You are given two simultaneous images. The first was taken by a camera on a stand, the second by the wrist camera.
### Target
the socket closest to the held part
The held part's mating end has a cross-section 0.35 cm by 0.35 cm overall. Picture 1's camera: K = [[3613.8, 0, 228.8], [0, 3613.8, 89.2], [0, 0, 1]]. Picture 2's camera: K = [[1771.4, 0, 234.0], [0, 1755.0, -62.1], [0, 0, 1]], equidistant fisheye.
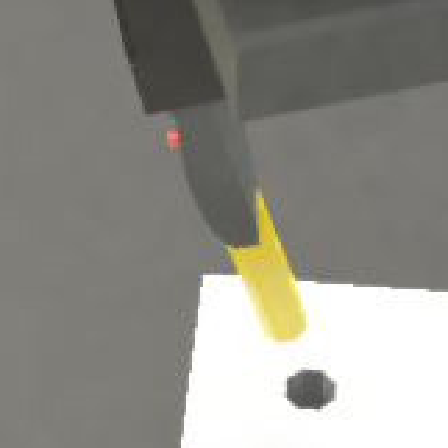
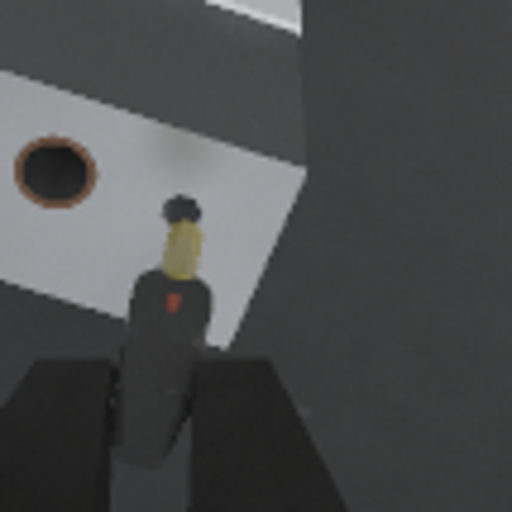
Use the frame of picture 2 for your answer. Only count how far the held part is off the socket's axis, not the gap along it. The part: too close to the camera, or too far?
Too close

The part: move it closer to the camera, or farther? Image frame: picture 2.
Farther

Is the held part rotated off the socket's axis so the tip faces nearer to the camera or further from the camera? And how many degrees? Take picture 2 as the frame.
further, 14 degrees

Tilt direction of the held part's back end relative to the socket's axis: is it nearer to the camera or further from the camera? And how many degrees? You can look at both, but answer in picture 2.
nearer, 14 degrees

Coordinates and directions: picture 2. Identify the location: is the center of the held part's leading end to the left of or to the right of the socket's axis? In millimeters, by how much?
right, 1 mm

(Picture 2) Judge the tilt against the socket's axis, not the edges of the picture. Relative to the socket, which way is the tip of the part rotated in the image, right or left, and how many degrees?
Right, 3 degrees

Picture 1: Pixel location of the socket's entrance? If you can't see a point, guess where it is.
(310, 388)

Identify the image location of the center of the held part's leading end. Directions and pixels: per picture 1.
(286, 325)

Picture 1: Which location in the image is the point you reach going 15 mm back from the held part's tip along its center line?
(243, 219)

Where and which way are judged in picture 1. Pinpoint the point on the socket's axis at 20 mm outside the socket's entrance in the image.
(314, 228)

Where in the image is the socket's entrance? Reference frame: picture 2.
(181, 213)

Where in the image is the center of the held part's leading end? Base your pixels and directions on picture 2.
(185, 237)

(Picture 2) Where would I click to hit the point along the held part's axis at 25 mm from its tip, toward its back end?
(167, 320)

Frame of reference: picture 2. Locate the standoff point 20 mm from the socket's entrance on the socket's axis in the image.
(175, 317)

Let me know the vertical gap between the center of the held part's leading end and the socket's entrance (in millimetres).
8 mm

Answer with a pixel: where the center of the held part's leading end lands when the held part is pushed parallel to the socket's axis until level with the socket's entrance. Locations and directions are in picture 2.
(186, 198)

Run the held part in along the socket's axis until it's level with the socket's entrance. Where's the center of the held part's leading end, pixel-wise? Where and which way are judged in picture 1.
(285, 387)

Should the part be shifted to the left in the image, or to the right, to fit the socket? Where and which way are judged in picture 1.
It should be shifted to the right.

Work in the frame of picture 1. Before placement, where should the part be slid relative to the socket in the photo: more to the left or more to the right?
It should be slid more to the right.
